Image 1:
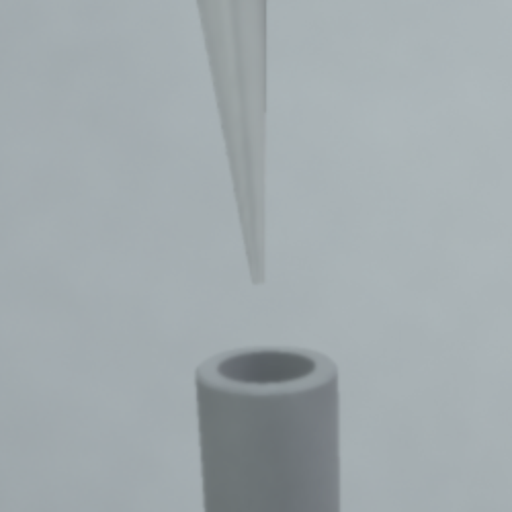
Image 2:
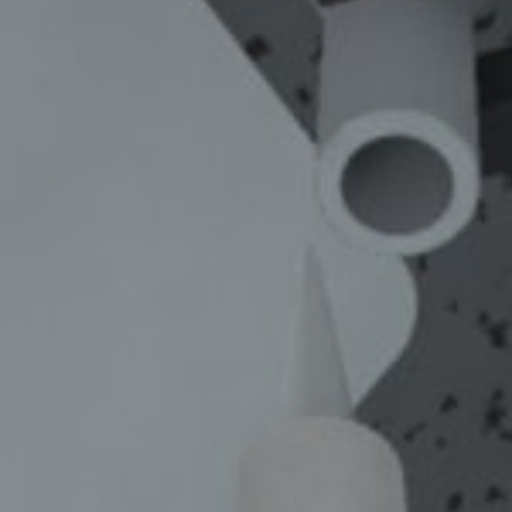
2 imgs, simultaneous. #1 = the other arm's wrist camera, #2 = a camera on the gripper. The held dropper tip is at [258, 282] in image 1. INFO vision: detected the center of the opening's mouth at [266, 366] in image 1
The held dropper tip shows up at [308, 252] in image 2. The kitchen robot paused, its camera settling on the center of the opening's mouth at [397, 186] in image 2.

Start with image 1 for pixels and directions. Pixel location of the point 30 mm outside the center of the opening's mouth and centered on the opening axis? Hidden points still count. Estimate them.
[255, 91]
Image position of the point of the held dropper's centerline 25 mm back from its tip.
[237, 58]
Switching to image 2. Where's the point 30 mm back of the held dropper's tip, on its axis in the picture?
[318, 446]
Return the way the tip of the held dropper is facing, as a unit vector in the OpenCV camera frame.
[-0.09, -0.68, 0.73]
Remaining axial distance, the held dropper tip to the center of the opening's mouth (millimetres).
7 mm
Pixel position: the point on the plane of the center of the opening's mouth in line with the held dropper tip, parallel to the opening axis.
[311, 213]
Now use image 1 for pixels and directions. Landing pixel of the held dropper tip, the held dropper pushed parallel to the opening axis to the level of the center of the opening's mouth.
[261, 342]
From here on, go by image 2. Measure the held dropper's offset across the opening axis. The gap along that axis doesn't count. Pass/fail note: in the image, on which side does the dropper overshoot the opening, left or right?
Left
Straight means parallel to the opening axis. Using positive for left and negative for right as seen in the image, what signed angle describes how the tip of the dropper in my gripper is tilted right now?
3.5°
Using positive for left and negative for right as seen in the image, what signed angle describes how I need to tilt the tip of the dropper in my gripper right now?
-3.5°
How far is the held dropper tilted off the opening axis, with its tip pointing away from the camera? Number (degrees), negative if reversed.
-1.8
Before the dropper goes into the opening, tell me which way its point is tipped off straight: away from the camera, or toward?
Toward
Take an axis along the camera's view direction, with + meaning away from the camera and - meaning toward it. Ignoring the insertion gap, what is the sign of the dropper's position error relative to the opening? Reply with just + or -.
+
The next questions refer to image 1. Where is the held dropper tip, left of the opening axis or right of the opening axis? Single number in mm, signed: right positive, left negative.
-1
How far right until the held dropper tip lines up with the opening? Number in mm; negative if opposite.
1
